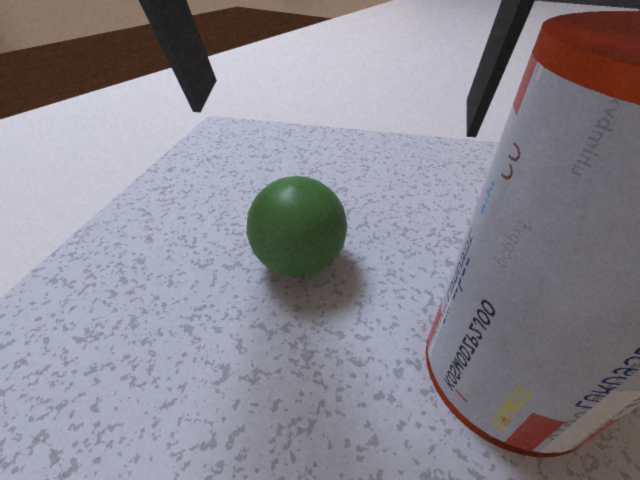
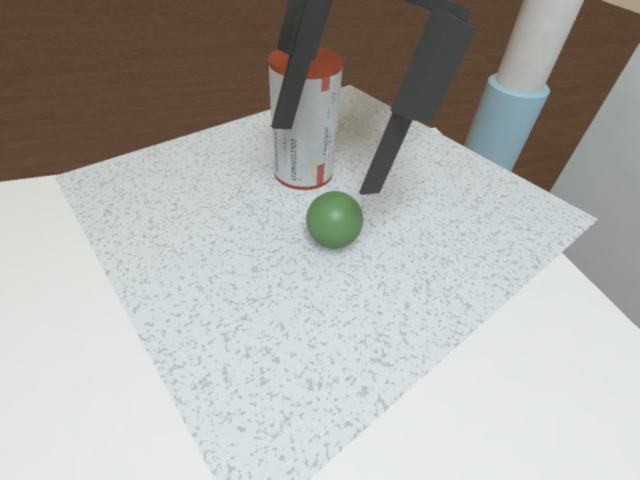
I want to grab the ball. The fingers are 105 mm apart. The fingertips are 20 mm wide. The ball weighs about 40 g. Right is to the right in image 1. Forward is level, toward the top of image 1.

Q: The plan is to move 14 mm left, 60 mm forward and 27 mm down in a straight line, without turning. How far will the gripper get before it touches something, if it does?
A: All the way
